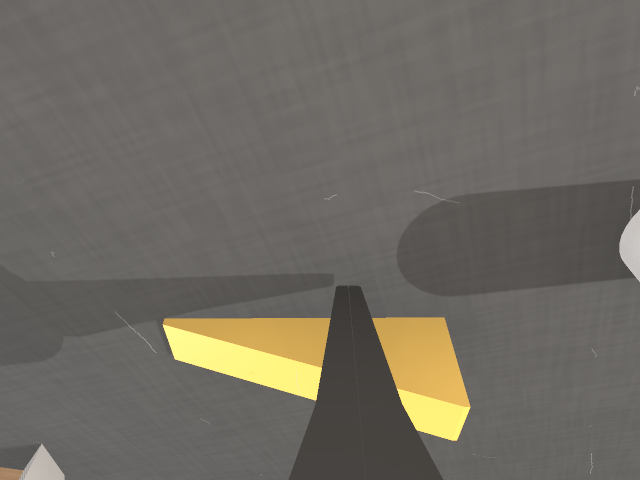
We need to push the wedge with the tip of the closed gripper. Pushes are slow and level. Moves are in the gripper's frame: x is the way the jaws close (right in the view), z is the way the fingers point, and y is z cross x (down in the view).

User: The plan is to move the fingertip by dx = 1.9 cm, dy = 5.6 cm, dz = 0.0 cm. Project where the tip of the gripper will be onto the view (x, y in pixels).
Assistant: (385, 380)

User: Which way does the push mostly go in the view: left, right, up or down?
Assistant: down

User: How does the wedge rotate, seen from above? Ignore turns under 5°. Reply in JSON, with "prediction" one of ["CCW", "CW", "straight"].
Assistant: {"prediction": "CW"}

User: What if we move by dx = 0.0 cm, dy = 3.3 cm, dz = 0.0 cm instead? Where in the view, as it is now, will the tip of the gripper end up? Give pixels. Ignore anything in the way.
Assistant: (344, 347)
